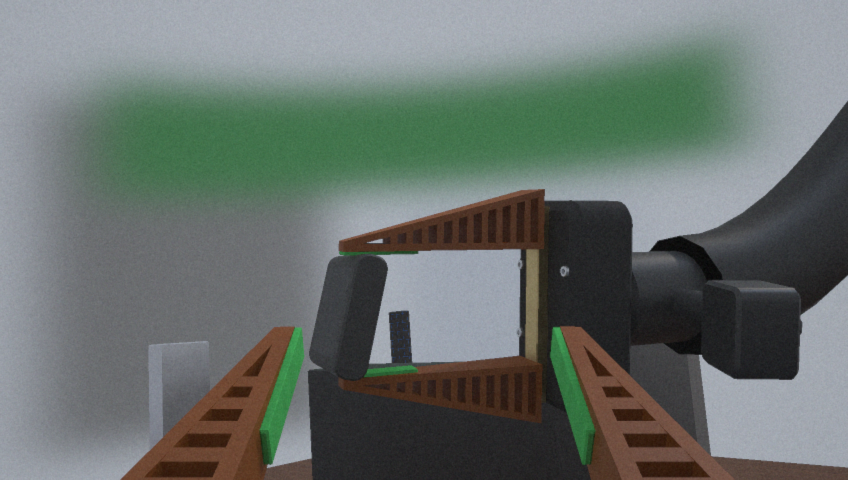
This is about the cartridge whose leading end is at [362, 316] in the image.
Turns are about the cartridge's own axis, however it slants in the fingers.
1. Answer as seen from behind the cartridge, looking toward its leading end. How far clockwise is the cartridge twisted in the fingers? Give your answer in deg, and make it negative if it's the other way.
-14
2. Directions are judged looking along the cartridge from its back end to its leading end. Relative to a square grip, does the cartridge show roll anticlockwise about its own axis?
Yes
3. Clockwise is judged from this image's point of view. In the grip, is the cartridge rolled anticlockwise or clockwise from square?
Clockwise
